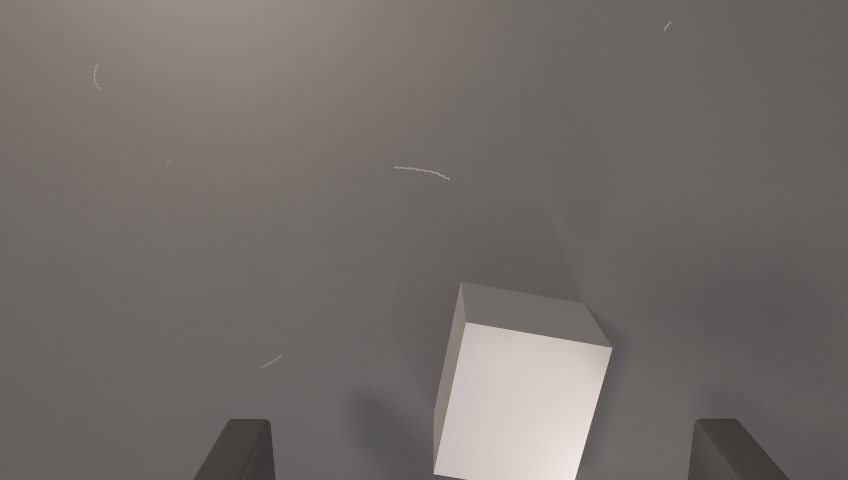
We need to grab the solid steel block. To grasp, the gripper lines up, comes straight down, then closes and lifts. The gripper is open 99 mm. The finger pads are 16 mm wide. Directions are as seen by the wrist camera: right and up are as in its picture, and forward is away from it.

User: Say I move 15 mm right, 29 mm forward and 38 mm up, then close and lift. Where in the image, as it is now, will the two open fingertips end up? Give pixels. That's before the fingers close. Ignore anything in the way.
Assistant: (350, 286) and (698, 285)

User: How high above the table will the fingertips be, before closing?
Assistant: 13 mm

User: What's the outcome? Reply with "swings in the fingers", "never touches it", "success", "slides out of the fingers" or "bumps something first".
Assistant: slides out of the fingers

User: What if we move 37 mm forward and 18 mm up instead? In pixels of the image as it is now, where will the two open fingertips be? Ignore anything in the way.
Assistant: (304, 351) and (634, 351)

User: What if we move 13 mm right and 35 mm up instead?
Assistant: (326, 306) and (743, 304)

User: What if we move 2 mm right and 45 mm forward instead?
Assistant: (315, 403) and (633, 403)
